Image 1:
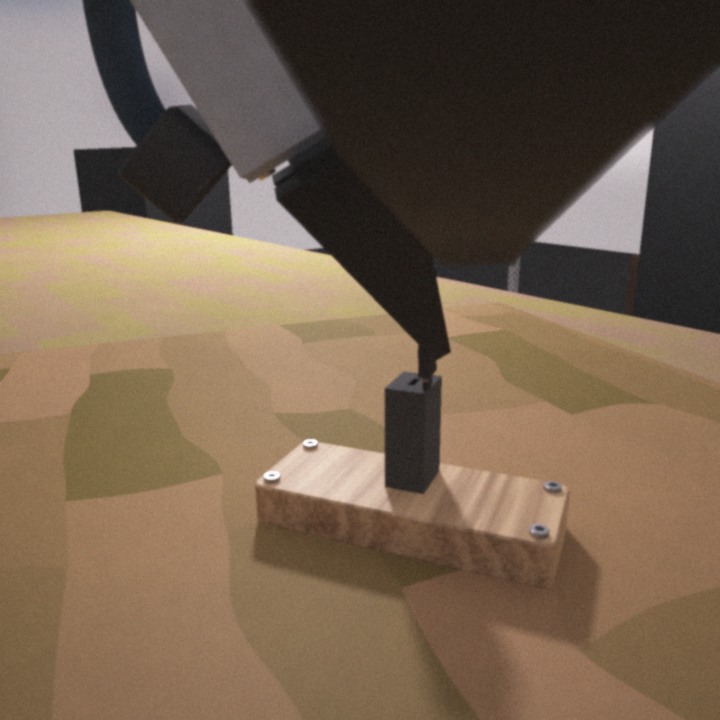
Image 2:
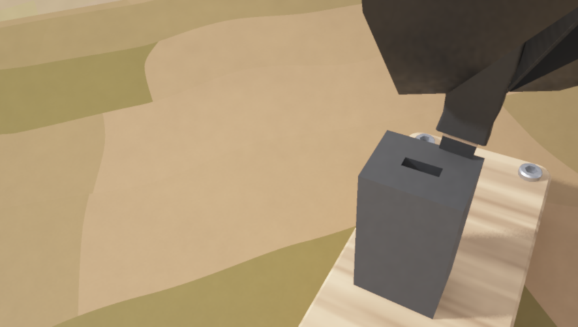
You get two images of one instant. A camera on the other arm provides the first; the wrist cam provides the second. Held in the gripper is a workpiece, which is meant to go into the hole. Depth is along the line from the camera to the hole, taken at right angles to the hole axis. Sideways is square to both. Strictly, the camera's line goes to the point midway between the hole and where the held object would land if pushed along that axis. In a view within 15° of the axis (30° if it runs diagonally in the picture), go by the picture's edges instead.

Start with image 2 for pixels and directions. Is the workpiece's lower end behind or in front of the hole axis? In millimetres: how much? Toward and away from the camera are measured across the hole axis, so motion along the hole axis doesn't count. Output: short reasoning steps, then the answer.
Image 2: leading end at [456, 151], hole at [421, 166]
Image 1: leading end at [427, 387], hole at [413, 381]
Let g be the gap along the axis, d the offset away from image 2's camera, and s the offset to the right in image 2
s ≈ 5.3 mm
In image 2 it looks 3.8 mm out along the axis: 0.72 g + 0.69 d - 0.03 s = 3.8
In image 1 it looks 4.4 mm across the axis (right is positive): 0.99 d - 0.16 s = 4.4
Solving: g = 0.4 mm, d = 5.3 mm
Answer: behind, 5.3 mm
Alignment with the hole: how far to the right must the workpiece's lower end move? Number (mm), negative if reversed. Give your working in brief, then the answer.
Leading end at [456, 151], hole at [421, 166]
Gap along the axis ≈ 0.4 mm
Pushed straight in, it lands at [455, 152]
Its miss has a component of 30.5 px to the right
Scale that way ≈ 5.79 px/mm
Offset = 30.5 / 5.79 = 5.3 mm
Answer: -5.3
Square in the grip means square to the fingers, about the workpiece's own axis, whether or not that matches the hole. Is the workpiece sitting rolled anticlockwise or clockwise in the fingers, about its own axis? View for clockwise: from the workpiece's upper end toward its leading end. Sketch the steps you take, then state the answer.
Across its leading end, its midline runs from [439, 145] to [472, 157]
Square in the fingers, that would run from [439, 151] to [472, 151]
So it's rolled about 31° clockwise
Answer: clockwise
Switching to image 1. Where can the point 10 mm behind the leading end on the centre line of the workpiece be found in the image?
[427, 358]
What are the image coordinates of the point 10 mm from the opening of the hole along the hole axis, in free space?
[414, 353]
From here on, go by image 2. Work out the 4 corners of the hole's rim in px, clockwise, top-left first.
[405, 157], [443, 168], [439, 177], [400, 165]
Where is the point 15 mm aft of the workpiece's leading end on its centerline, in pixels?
[479, 84]
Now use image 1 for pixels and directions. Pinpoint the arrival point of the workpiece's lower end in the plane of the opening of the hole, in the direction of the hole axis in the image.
[427, 388]
